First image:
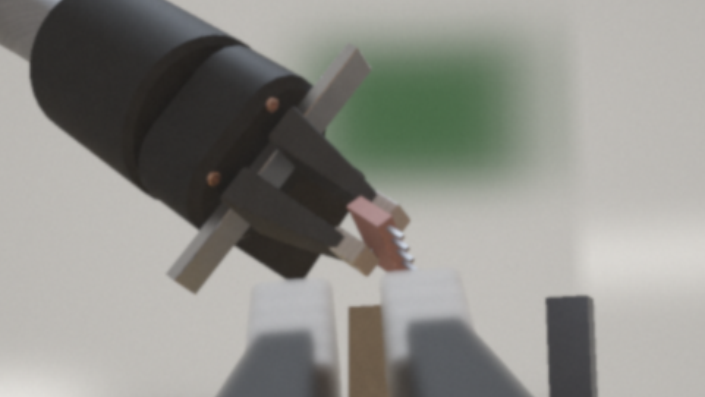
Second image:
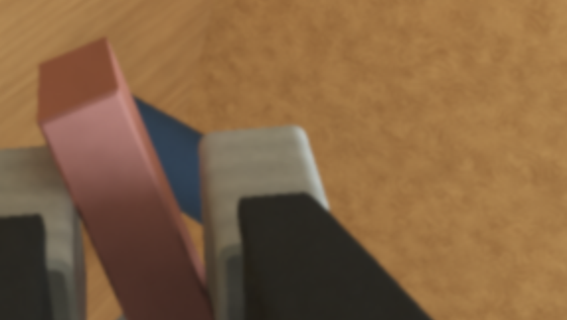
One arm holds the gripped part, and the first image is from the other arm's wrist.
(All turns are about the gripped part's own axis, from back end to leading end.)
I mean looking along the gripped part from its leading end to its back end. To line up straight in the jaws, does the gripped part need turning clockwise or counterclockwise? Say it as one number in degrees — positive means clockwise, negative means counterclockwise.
-18
